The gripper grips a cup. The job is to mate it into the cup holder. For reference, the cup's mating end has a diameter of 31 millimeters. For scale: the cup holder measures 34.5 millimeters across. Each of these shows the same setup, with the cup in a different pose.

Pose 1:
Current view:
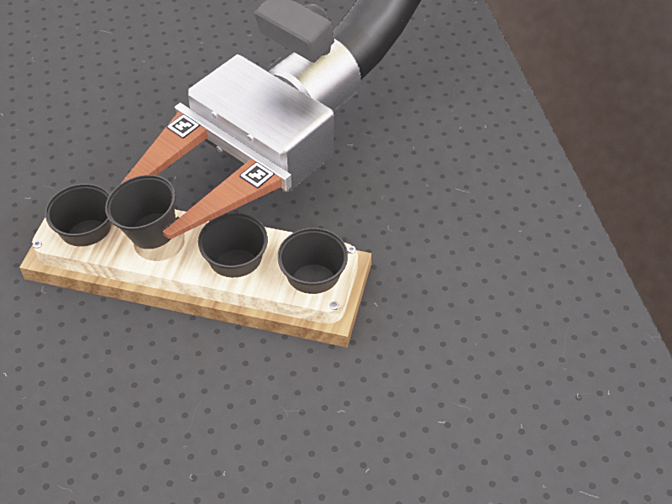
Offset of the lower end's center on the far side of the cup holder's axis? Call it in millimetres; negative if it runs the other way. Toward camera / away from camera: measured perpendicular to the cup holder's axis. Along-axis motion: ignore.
-2.2
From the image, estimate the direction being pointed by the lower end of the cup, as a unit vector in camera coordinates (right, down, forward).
[0.14, 0.62, 0.77]

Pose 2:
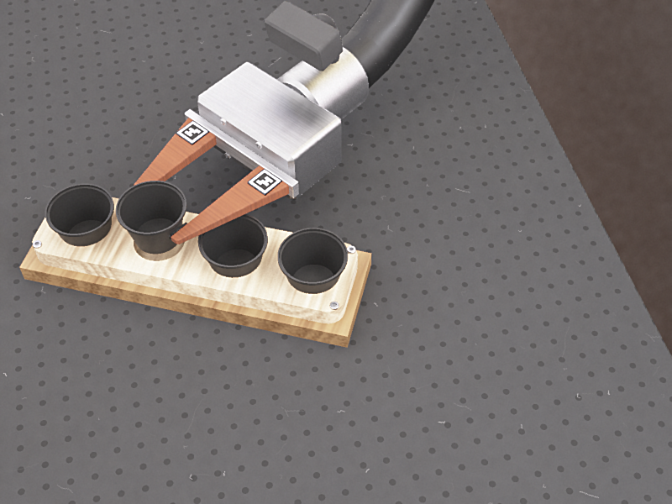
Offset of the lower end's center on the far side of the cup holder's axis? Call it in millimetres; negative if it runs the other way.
0.0
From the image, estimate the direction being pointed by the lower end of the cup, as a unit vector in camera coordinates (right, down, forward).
[0.00, 0.62, 0.79]

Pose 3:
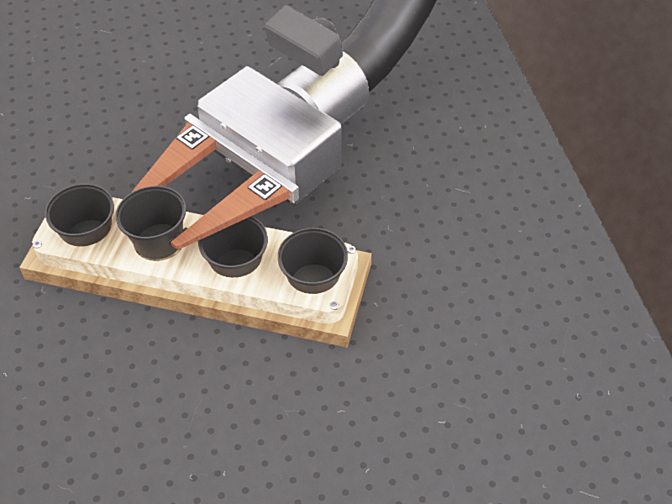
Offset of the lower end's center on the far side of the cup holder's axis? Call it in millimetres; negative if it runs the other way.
-3.7
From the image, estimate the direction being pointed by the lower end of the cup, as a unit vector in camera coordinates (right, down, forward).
[0.04, 0.64, 0.77]

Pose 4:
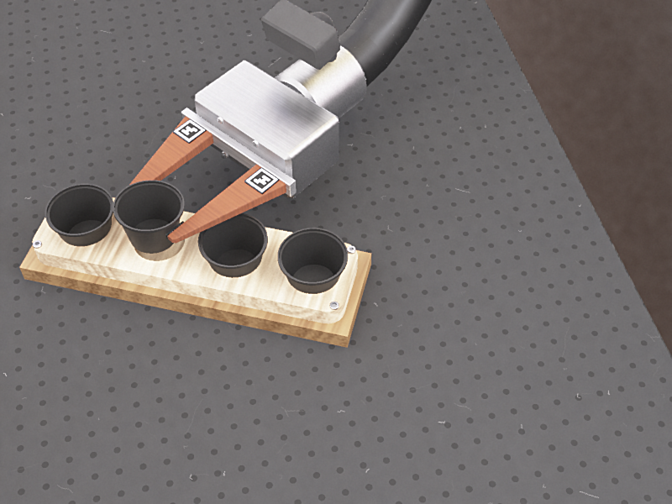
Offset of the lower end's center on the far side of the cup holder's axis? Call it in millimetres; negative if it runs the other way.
-0.6
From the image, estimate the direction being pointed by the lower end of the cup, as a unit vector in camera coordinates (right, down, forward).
[-0.05, 0.65, 0.76]
